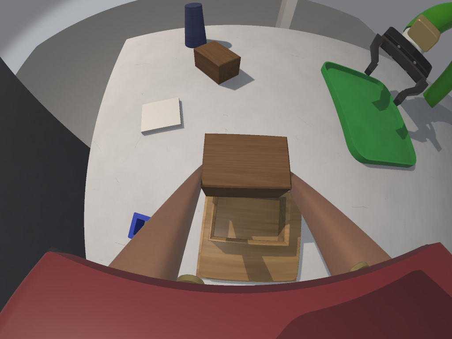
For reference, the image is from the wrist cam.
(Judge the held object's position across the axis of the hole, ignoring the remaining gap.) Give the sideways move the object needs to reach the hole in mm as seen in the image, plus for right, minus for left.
+7 mm

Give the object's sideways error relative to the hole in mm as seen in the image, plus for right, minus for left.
-7 mm

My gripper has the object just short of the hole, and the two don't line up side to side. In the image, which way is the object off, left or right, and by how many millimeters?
Left, 7 mm

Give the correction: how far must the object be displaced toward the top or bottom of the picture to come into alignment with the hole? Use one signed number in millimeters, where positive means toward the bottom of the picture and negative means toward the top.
+30 mm

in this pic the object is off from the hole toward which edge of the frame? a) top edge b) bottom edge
a

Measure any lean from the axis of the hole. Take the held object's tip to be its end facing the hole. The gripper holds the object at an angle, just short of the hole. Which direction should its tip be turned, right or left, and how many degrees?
Left, 3 degrees

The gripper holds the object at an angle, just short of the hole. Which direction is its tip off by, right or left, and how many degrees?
Right, 3 degrees

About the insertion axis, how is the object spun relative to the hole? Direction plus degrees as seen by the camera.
CCW 4°
